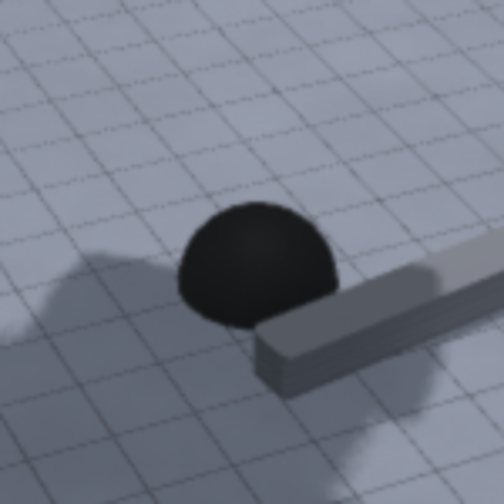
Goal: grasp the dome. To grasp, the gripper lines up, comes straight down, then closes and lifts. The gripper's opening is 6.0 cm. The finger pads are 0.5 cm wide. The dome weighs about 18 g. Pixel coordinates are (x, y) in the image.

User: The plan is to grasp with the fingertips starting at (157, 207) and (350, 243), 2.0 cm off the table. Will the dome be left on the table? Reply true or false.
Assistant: true
